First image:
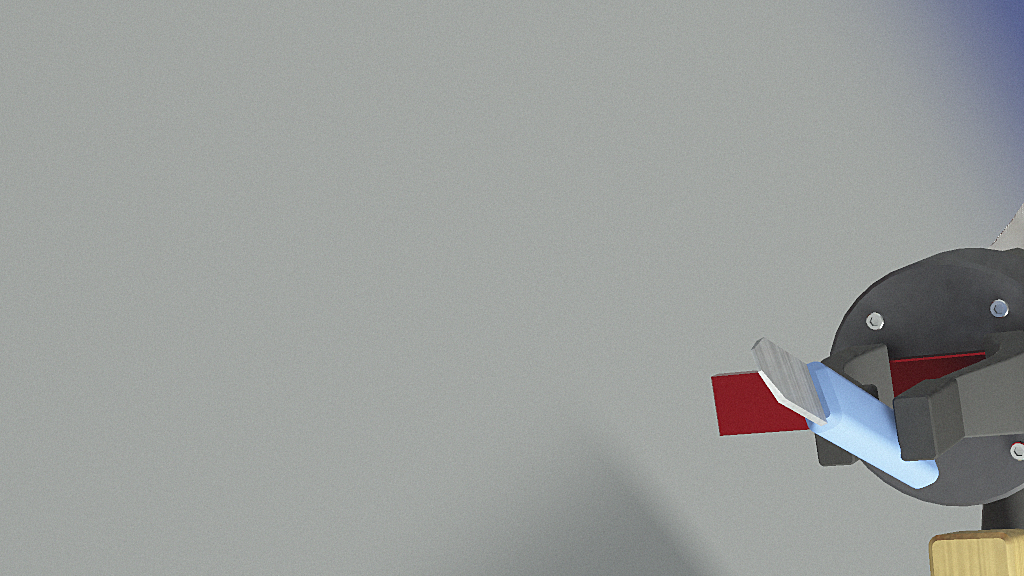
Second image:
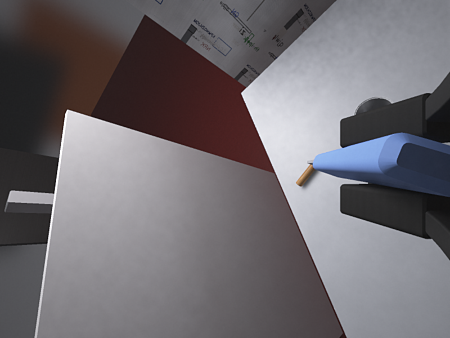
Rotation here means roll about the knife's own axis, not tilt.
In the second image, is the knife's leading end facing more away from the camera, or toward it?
away
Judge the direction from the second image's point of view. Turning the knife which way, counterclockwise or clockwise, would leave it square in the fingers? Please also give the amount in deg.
19.7° counterclockwise
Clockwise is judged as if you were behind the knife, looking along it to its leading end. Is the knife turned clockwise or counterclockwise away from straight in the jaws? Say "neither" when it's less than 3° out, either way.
clockwise
